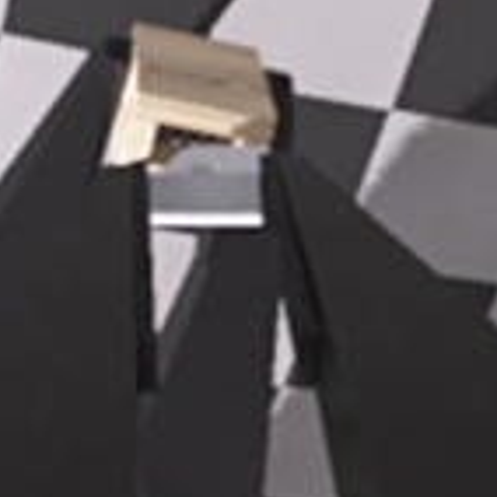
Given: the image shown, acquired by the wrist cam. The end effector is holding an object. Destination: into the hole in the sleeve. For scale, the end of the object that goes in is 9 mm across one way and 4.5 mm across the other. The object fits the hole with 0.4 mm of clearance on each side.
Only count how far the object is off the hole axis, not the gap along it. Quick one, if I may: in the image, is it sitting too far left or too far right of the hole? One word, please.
right

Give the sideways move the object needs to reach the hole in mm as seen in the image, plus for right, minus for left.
-3.0 mm

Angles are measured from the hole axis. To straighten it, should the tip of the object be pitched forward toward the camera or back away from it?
The tip should be pitched forward toward the camera.

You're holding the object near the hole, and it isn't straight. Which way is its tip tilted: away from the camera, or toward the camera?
away

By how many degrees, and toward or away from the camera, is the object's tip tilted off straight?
16 degrees, away from the camera.

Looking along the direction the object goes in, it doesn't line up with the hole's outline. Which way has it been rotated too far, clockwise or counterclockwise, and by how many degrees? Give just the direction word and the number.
counterclockwise 16

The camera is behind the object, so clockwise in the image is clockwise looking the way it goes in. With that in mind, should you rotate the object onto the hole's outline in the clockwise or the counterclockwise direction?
Rotate it in the clockwise direction.

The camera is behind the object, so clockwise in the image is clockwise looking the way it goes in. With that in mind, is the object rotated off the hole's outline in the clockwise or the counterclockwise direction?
It's rotated off in the counterclockwise direction.

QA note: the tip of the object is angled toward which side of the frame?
Right

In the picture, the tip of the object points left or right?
right
